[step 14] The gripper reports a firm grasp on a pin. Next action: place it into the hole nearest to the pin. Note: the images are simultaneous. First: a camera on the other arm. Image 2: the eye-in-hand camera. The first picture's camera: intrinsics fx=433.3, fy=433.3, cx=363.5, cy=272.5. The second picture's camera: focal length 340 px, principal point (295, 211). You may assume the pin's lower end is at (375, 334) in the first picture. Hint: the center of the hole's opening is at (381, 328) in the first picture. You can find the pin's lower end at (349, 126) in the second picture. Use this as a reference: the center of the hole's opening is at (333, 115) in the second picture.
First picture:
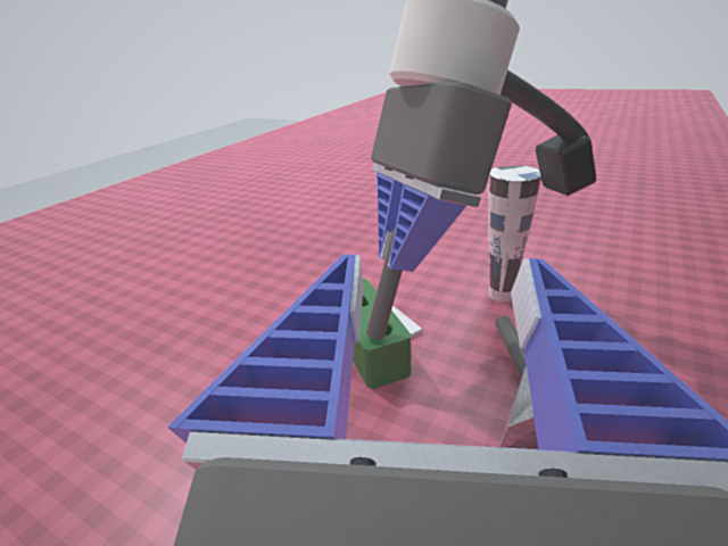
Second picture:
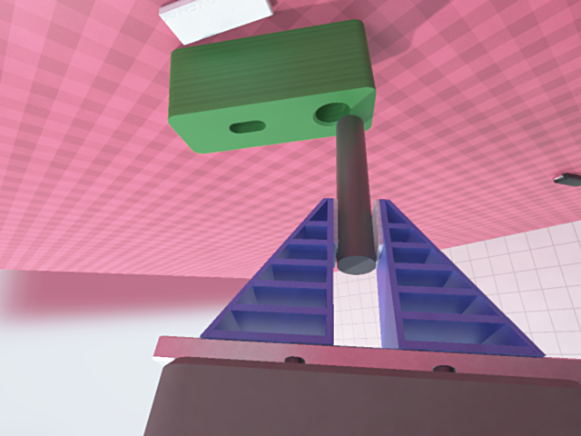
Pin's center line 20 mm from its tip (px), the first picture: (382, 307)
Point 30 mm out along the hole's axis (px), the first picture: (379, 291)
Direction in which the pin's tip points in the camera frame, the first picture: [-0.23, 0.93, 0.29]
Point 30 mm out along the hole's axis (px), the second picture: (341, 177)
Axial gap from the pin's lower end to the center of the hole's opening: 2.4 mm
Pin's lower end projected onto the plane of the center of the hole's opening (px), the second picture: (349, 121)
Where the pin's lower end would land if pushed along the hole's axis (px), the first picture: (375, 337)

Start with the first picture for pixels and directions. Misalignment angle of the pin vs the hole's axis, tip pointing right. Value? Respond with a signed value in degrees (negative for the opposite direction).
-17.0

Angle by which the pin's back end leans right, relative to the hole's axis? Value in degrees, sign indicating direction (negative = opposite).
17.0

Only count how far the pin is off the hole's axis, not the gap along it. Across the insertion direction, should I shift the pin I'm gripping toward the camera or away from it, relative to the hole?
I should shift it away from the camera.

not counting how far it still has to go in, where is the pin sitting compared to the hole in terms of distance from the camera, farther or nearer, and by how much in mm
nearer, 9.3 mm

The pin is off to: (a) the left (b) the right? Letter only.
a

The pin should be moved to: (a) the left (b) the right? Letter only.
b

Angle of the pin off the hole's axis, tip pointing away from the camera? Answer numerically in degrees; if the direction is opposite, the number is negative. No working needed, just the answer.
-12.9

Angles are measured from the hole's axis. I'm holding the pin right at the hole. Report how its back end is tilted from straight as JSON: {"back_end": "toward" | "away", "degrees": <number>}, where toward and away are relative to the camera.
{"back_end": "away", "degrees": 12.9}

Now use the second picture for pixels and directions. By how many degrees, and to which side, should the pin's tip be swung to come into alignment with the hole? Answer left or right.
4.1 degrees, left

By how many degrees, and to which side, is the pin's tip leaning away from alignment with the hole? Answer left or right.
4.1 degrees, right
